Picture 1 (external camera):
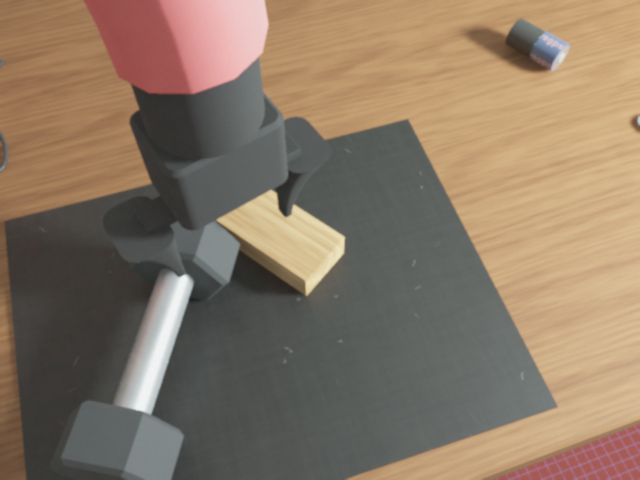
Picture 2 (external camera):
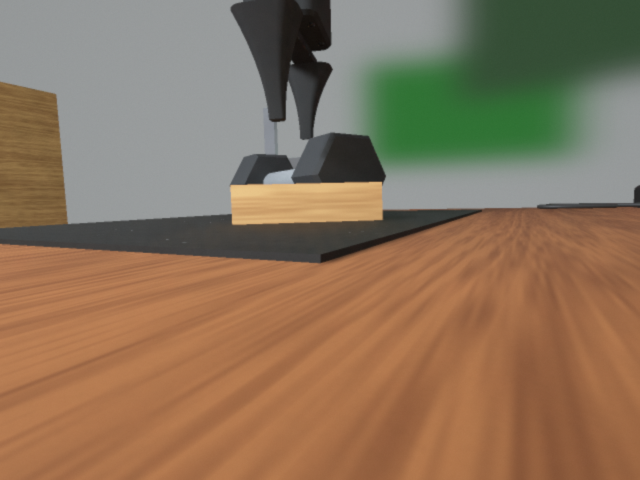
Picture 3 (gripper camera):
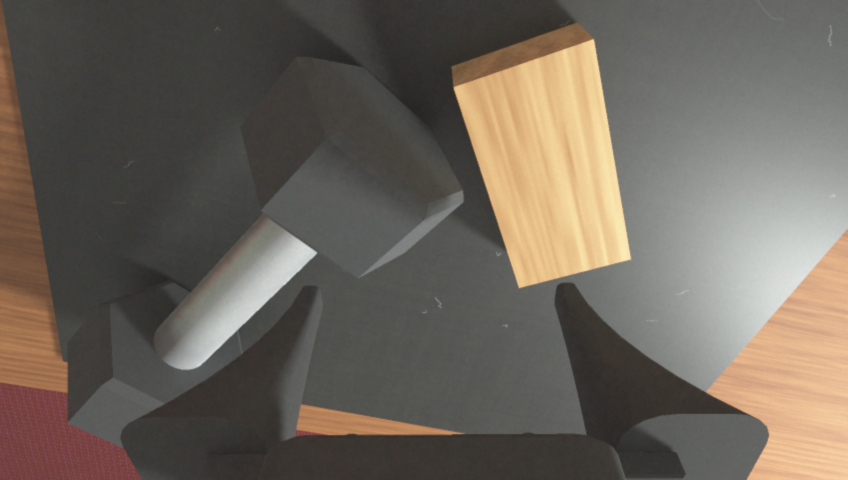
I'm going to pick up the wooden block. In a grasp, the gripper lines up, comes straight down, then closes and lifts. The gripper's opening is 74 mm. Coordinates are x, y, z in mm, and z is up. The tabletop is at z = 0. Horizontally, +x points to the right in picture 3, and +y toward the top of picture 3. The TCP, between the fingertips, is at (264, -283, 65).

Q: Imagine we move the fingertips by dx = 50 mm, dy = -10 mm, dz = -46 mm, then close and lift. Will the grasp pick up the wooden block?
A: Yes
